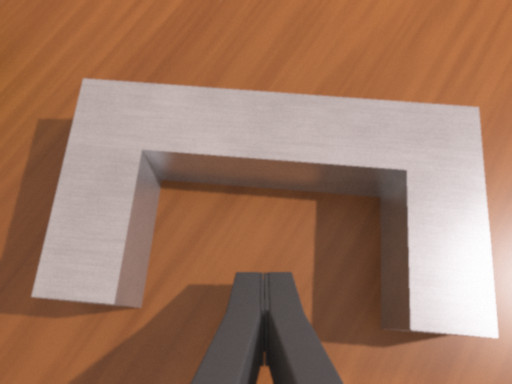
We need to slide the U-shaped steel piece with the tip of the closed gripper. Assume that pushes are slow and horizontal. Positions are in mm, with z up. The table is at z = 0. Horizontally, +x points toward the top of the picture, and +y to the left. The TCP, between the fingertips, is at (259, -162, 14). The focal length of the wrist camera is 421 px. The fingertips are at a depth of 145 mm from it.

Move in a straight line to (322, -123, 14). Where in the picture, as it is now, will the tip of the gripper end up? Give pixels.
(162, 131)

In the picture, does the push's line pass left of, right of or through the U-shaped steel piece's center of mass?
Left of it

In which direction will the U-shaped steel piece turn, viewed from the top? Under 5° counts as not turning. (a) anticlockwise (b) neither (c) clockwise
c

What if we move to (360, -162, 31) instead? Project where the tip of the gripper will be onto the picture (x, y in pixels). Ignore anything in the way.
(262, 20)

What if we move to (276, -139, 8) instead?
(201, 253)
